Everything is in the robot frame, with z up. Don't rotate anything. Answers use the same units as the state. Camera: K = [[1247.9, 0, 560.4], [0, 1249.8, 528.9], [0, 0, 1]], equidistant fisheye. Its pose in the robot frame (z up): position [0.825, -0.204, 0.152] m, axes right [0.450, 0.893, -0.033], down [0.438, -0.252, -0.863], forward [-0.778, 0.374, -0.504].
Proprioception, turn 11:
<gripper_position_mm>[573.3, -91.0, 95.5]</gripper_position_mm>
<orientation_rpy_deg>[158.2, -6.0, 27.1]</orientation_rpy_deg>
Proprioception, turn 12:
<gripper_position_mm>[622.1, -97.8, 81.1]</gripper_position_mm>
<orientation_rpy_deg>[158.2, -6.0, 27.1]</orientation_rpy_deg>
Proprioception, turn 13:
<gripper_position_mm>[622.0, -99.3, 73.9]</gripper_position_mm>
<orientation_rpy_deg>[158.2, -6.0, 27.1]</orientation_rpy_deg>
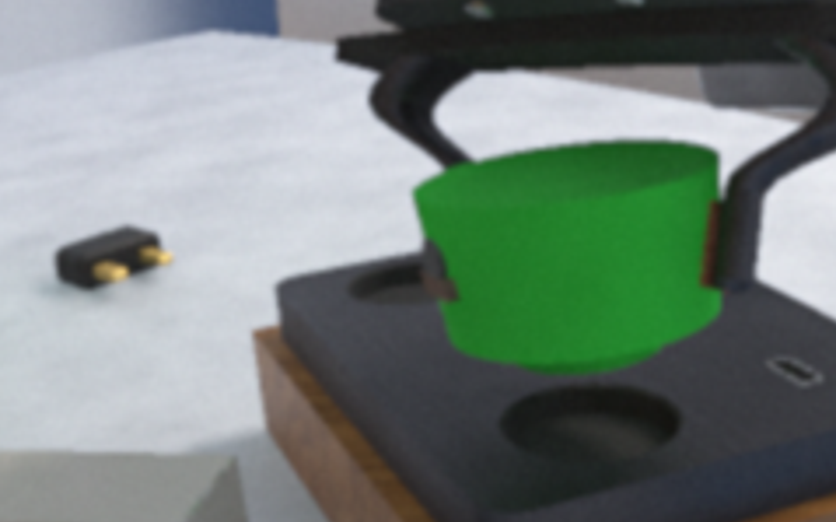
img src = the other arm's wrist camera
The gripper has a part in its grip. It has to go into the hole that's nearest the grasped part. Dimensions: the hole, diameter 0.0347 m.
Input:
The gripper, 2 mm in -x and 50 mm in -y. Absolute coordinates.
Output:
[620.0, -149.3, 73.9]
